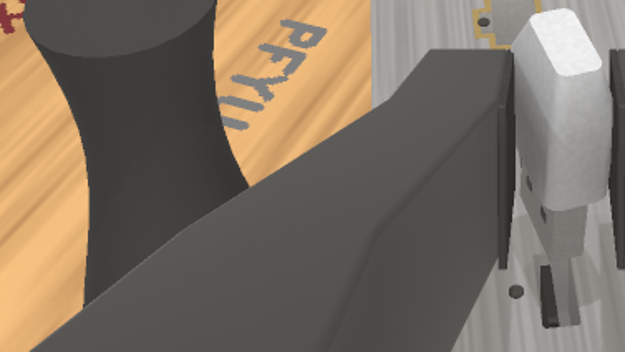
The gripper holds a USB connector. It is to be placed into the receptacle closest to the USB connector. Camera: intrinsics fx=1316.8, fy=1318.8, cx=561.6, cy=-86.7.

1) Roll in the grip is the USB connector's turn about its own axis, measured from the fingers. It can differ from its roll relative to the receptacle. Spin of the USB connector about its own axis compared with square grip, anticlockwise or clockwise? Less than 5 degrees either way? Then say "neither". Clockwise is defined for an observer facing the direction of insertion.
Anticlockwise

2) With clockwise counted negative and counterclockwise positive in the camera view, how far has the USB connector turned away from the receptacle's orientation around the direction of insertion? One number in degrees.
+13.6°

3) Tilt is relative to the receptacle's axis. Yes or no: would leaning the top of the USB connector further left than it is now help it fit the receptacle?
yes

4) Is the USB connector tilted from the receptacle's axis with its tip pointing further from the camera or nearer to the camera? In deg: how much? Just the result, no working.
Further, 3.3 degrees

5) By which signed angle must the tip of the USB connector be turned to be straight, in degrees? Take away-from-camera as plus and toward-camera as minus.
-3.3°

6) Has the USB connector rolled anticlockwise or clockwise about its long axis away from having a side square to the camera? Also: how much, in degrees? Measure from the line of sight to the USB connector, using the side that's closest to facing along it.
Anticlockwise, 23.9 degrees

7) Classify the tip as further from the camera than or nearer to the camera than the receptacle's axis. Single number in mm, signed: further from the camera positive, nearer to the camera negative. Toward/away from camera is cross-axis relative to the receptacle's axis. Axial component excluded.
3.4

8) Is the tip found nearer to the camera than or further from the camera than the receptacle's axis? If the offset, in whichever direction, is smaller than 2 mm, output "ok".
Further

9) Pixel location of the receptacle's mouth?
(556, 288)

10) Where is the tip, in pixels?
(550, 224)

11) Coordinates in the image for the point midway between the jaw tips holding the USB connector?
(562, 119)

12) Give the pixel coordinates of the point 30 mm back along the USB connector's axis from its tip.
(564, 52)

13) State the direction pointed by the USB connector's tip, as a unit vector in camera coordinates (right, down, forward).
[-0.06, 0.80, 0.59]

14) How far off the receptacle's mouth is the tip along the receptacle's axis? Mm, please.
8.2 mm

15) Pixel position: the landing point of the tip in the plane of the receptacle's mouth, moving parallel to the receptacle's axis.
(550, 268)
